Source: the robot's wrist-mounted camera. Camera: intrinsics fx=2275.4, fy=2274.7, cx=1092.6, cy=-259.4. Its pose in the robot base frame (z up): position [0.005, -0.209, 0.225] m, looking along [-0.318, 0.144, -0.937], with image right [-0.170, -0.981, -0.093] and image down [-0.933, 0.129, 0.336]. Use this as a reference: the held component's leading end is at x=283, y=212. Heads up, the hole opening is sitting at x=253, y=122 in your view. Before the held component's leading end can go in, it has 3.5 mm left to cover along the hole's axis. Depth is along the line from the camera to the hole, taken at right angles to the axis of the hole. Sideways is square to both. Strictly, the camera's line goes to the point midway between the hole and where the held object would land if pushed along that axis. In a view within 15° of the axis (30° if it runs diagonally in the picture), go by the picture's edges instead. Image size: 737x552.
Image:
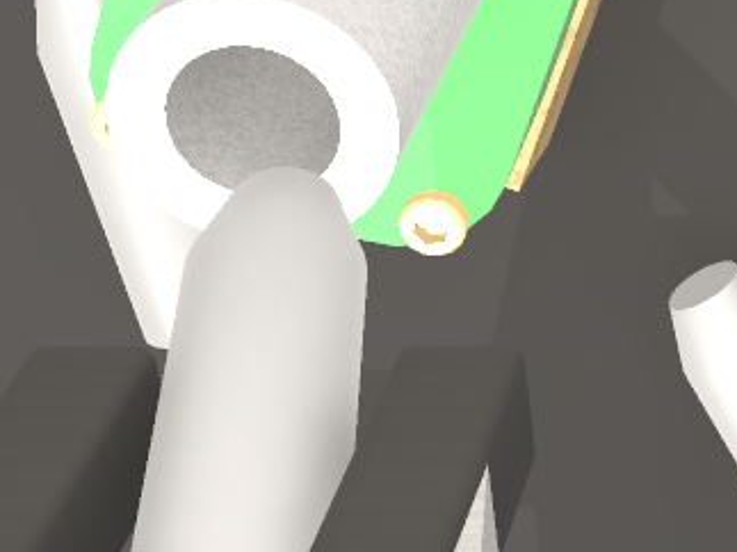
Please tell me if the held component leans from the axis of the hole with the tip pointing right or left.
Left
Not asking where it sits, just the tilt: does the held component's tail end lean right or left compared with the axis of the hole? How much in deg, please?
Right, 13 degrees
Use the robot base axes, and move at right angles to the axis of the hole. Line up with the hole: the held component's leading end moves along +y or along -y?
+y
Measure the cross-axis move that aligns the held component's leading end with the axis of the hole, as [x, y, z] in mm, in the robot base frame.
[6.5, 1.7, 0.5]
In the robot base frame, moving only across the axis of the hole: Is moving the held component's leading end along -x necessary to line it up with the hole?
No
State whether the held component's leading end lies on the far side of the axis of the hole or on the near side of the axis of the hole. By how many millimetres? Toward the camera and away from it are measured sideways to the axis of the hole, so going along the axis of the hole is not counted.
Far side, 3.6 mm
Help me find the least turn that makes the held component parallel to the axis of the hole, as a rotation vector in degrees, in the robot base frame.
[-13, 6, 0]
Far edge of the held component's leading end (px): x=259, y=253
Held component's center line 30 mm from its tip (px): x=249, y=480
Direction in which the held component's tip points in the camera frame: [-0.23, -0.42, 0.88]
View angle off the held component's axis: 36 degrees
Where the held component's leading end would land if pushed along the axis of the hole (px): x=298, y=187
